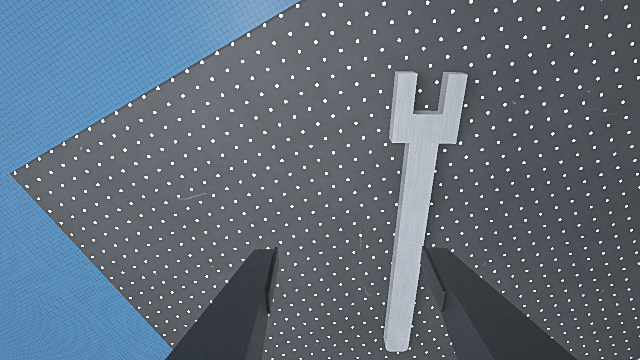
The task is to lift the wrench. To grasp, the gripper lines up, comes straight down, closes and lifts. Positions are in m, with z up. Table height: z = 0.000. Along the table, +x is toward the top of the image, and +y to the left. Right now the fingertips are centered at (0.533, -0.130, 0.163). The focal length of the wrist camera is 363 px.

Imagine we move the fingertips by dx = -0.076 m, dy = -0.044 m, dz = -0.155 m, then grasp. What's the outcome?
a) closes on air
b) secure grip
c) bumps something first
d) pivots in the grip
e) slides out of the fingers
c

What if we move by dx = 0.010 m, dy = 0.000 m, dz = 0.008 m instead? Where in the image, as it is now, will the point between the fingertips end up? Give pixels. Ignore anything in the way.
(353, 243)

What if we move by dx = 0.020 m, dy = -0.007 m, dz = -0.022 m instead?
(363, 181)

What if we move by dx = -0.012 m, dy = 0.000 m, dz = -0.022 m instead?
(345, 249)

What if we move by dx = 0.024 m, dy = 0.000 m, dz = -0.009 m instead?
(350, 185)

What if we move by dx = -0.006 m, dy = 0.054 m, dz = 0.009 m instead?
(198, 284)

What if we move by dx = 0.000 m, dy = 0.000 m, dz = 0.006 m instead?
(350, 265)

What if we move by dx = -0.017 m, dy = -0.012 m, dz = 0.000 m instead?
(379, 293)

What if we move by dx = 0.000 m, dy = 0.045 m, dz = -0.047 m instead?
(250, 198)
